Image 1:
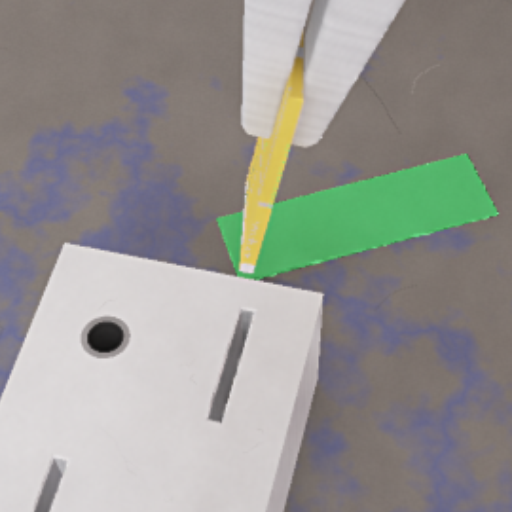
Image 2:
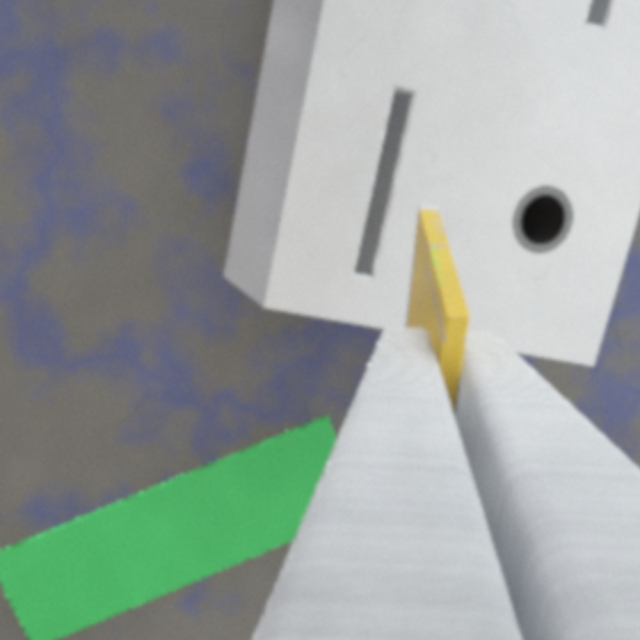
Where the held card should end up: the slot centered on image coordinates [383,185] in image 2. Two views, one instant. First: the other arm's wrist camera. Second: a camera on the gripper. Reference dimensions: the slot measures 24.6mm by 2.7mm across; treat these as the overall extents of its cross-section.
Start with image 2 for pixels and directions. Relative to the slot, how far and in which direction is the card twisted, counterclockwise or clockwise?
It's twisted 11° counterclockwise.
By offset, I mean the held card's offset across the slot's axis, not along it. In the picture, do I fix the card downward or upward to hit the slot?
Fix it upward in the picture.
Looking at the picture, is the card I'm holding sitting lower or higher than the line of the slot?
lower
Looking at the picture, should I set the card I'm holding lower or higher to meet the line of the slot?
higher
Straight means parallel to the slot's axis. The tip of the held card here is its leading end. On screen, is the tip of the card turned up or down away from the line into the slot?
up
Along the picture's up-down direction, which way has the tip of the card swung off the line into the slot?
Upward
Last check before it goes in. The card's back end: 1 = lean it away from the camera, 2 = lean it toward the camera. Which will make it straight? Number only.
1
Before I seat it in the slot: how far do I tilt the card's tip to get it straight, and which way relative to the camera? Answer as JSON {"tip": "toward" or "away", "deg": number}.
{"tip": "toward", "deg": 9}
